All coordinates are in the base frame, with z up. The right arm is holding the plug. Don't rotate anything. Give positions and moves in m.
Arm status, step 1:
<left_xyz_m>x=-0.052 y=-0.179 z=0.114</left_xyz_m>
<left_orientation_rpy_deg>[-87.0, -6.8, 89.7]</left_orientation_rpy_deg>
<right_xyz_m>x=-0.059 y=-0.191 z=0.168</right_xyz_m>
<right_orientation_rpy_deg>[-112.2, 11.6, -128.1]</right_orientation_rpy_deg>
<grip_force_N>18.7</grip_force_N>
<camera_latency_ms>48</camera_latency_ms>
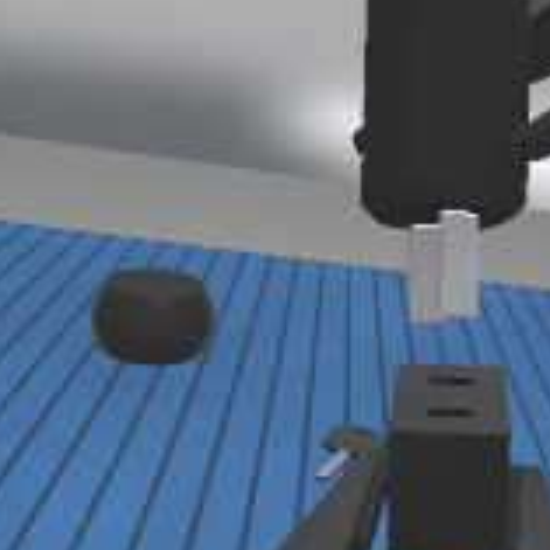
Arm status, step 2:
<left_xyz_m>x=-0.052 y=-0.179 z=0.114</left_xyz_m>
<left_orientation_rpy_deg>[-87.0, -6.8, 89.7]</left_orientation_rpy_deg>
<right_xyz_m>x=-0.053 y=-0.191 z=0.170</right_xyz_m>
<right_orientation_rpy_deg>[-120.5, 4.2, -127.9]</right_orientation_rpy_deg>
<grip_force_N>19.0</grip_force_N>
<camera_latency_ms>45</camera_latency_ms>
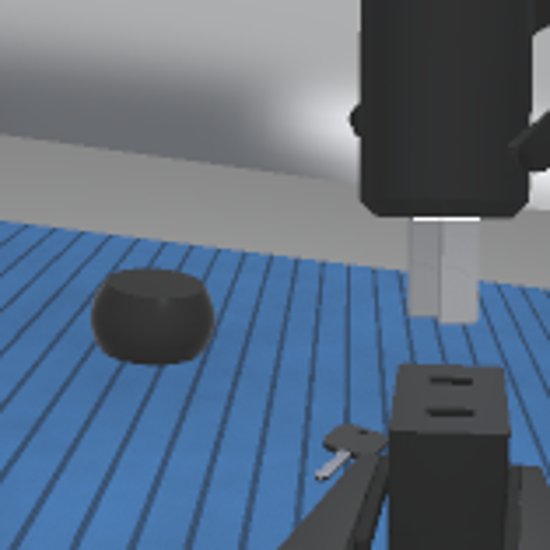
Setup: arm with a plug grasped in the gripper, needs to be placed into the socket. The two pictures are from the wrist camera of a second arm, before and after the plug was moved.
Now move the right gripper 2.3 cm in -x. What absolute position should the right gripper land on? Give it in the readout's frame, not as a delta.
x=-0.076 y=-0.191 z=0.170
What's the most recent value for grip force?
19.0 N
